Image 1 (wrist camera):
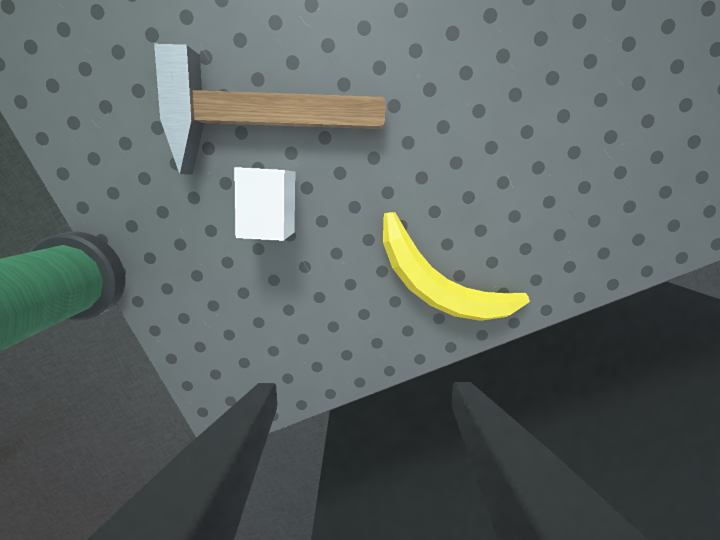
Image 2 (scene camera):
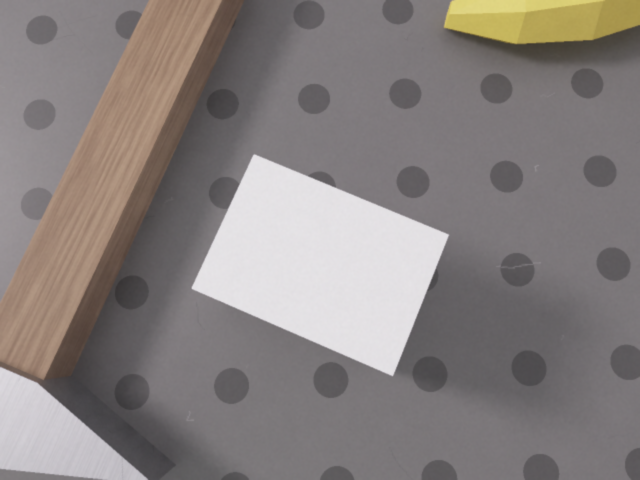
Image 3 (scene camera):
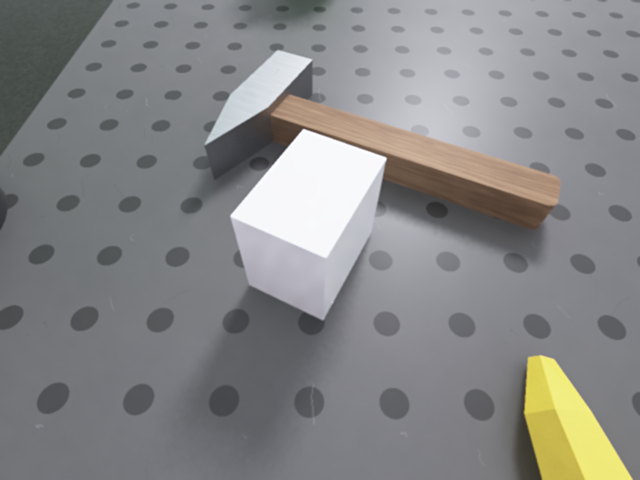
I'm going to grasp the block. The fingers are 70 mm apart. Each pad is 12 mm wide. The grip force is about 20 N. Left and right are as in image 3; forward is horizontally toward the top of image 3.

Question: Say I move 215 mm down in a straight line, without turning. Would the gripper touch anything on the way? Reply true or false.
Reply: false
